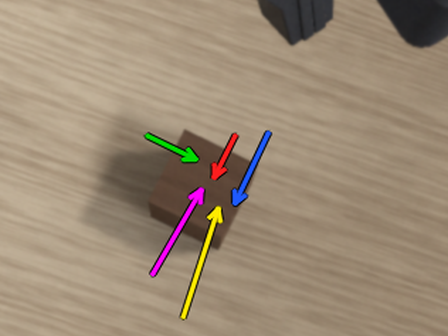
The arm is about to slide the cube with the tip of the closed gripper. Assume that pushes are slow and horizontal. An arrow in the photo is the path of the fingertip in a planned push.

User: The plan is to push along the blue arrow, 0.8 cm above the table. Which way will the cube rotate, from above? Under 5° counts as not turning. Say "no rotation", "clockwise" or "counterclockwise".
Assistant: clockwise
